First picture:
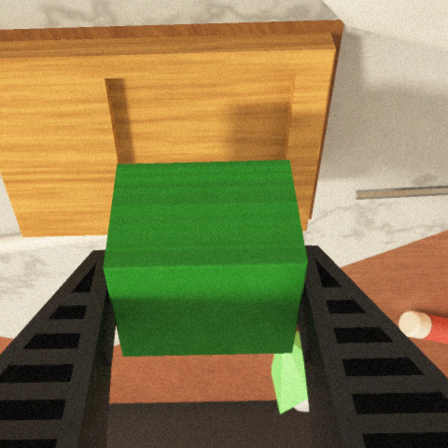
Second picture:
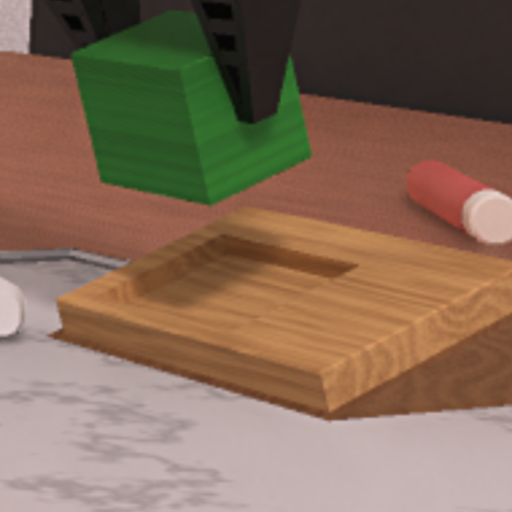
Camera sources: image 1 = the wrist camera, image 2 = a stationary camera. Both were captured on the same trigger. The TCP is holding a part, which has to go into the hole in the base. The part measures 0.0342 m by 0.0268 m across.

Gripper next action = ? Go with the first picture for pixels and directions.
It's lined up and straight, so slide it straight in.
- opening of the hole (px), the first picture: [201, 141]
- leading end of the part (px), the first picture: [204, 210]
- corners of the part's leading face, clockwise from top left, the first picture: [117, 162], [289, 158], [278, 251], [131, 255]
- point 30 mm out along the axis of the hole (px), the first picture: [203, 228]
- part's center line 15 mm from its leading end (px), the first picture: [205, 261]
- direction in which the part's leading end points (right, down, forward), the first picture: [-0.01, -0.76, 0.65]
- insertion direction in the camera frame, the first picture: [-0.01, -0.76, 0.65]
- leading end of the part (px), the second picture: [205, 171]
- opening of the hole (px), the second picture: [226, 280]
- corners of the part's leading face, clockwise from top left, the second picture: [101, 184], [199, 137], [312, 158], [210, 207]
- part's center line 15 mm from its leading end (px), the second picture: [189, 101]
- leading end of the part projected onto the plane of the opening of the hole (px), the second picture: [229, 278]
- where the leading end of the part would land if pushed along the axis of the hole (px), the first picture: [202, 145]

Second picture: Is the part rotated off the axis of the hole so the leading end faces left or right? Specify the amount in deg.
0 deg
